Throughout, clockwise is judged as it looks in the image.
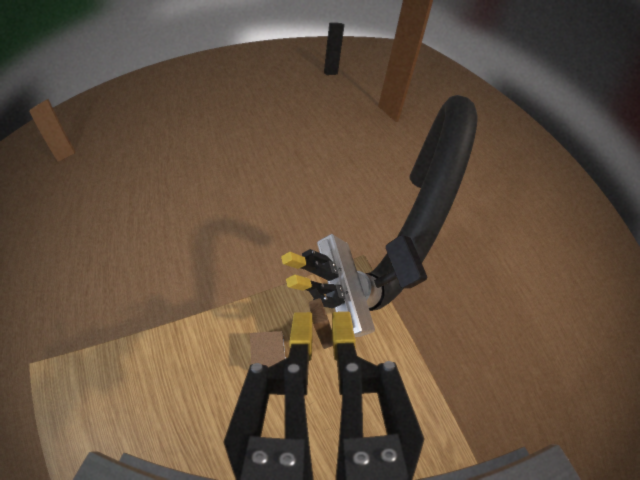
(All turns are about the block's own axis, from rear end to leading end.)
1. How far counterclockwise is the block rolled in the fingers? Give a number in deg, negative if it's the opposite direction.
17
